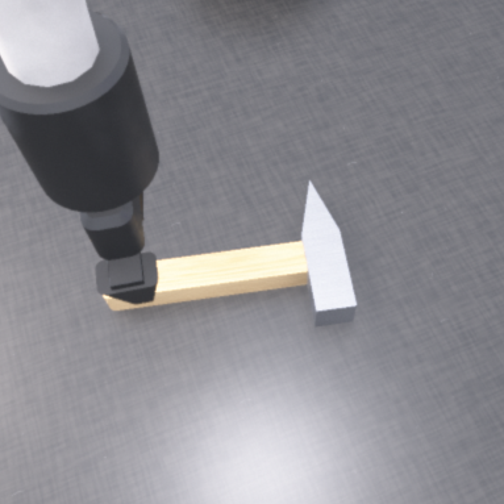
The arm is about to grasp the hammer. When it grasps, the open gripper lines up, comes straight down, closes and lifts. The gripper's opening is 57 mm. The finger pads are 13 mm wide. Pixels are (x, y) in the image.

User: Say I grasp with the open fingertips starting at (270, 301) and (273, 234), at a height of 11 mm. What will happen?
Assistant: It swings in the fingers, since they grip too far from its center of mass.
